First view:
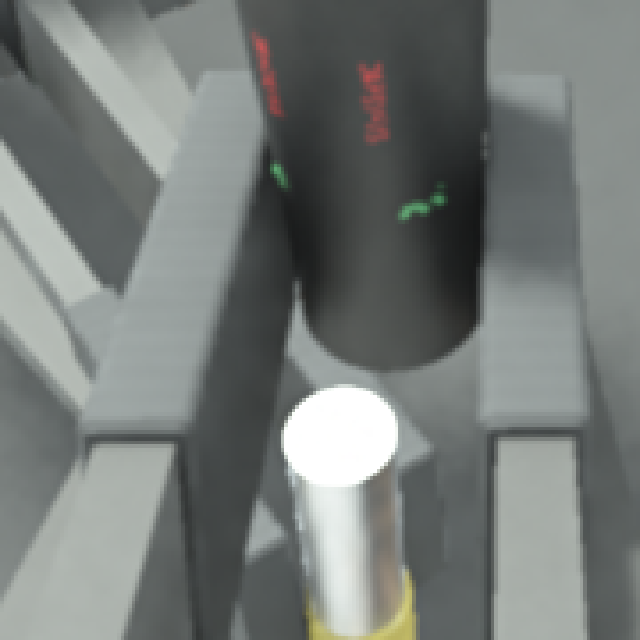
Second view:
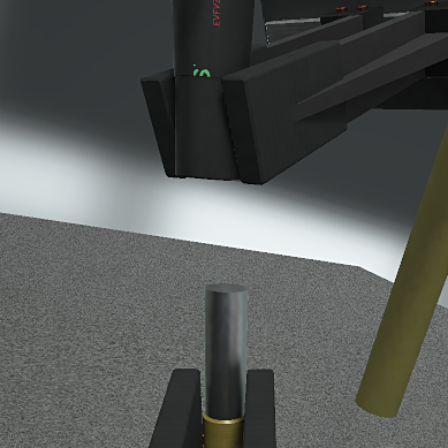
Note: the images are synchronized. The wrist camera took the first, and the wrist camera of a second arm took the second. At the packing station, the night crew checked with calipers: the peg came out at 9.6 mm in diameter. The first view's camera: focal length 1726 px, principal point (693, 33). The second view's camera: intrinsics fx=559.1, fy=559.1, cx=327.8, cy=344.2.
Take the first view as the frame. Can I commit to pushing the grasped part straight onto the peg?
No. Move the grasped part 5.6 mm to the left and 2.1 mm further from the camera. Then slide it straight on.
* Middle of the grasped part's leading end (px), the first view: (395, 295)
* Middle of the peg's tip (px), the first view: (340, 435)
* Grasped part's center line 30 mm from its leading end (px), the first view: (368, 34)
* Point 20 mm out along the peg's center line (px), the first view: (325, 306)
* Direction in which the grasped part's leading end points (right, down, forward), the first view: [-0.06, 0.69, 0.72]
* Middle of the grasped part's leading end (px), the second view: (209, 178)
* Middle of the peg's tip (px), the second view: (226, 287)
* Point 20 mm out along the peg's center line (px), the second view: (227, 196)
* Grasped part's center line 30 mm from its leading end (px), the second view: (212, 24)
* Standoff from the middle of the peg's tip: 23.4 mm
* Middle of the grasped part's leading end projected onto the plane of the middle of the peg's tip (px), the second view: (209, 283)
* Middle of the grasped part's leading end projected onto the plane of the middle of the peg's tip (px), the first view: (405, 447)
